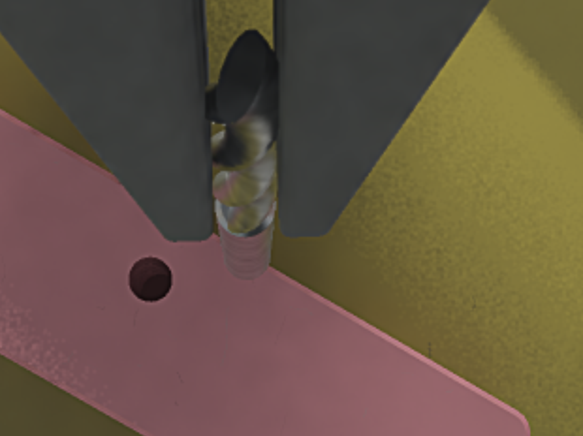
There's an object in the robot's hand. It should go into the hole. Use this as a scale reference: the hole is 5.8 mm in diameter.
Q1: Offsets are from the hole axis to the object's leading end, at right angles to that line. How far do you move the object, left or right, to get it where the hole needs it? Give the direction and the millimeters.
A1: 13 mm left

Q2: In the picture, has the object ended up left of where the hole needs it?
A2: No

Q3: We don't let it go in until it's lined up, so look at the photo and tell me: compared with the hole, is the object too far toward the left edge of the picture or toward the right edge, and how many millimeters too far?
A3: Toward the right edge, 13 mm
